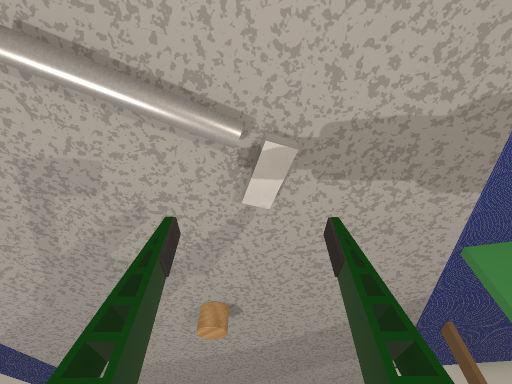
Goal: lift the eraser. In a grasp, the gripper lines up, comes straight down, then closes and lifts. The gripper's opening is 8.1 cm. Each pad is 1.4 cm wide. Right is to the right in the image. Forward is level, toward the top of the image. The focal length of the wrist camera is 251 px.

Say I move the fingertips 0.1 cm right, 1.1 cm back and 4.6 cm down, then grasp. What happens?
The fingers miss it, and close on air.

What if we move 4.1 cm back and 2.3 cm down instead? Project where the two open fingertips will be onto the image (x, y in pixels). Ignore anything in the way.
(197, 239) and (308, 239)

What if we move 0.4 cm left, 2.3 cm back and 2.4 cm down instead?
(187, 222) and (306, 223)

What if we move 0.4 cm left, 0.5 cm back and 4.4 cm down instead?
(189, 182) and (304, 183)

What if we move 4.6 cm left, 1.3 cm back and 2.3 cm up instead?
(83, 276) and (241, 276)
